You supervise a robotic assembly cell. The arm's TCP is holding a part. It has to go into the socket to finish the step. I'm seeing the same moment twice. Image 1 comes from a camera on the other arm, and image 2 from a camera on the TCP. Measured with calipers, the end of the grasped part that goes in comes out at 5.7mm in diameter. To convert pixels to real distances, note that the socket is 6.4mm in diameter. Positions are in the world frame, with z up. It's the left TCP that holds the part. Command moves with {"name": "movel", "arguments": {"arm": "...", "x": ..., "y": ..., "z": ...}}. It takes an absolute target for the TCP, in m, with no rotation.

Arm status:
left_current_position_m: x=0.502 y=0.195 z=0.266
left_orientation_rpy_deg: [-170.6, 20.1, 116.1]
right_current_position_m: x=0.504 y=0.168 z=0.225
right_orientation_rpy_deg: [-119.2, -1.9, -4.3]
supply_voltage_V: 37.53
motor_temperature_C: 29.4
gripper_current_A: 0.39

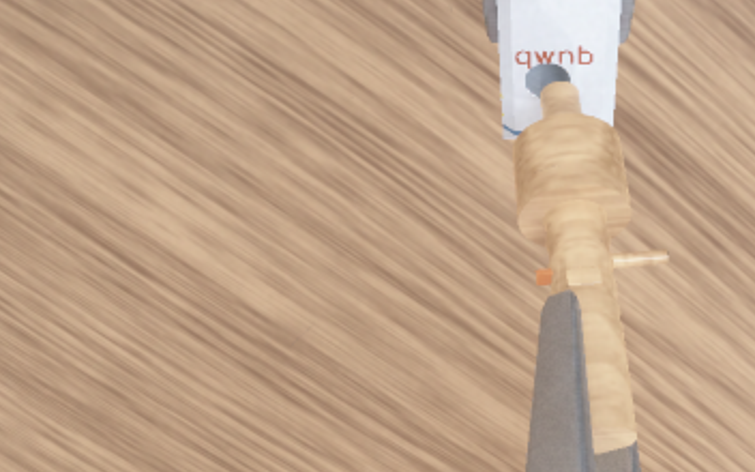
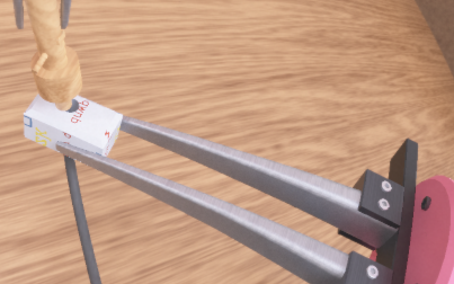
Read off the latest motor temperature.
29.4 C
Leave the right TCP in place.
{"name": "movel", "arguments": {"arm": "right", "x": 0.504, "y": 0.168, "z": 0.225}}
